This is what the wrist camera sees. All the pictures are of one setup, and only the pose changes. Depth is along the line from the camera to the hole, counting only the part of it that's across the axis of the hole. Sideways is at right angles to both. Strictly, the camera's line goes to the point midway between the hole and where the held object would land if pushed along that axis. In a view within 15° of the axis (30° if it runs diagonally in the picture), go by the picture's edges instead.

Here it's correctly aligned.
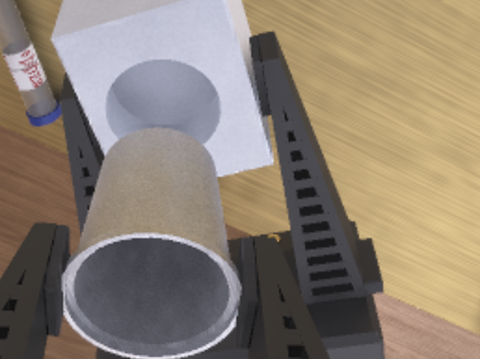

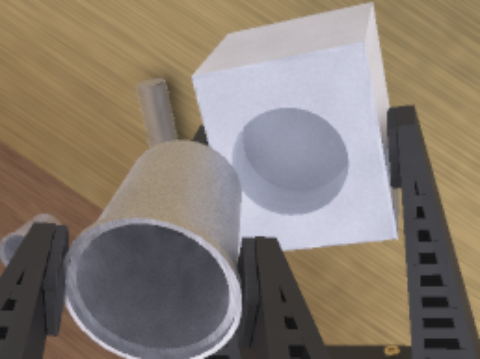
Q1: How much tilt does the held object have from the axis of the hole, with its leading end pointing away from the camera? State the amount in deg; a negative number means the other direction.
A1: -4

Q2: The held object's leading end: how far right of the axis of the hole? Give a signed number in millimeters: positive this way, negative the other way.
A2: -19.3
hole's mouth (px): [288, 163]

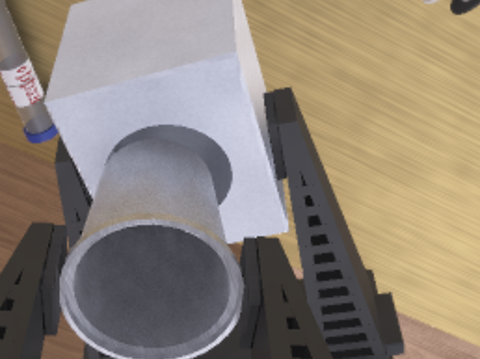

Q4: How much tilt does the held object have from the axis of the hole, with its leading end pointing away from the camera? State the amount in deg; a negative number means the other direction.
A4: 9

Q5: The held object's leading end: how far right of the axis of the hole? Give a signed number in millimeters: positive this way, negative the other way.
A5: -2.5

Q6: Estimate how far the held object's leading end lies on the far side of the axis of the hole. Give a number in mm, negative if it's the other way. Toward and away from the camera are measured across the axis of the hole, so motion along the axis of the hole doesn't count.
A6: 2.0
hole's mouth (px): [168, 177]

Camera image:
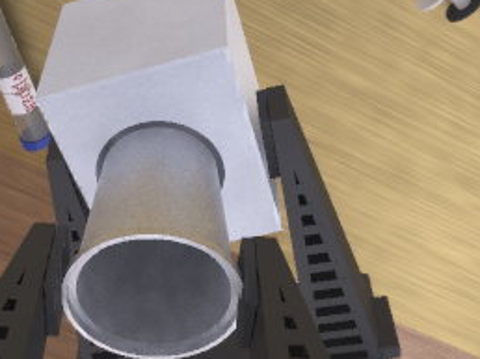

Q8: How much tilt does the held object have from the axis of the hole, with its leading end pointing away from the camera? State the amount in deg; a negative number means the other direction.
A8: 0

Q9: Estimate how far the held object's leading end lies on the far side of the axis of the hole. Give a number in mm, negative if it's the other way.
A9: -0.6
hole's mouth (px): [160, 175]
